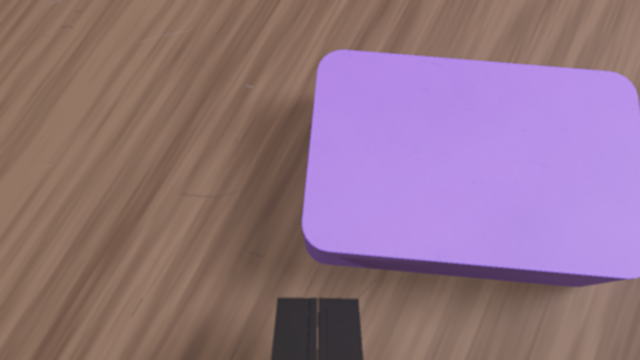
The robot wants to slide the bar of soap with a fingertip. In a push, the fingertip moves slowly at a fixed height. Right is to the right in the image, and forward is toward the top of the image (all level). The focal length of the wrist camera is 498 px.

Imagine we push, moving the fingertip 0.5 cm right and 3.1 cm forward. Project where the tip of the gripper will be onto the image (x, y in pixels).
(336, 202)

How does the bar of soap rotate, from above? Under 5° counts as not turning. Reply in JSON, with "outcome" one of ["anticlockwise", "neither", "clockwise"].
{"outcome": "clockwise"}

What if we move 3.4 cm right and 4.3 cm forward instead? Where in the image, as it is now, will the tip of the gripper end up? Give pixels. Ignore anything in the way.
(437, 158)

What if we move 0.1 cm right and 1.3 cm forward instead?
(321, 269)
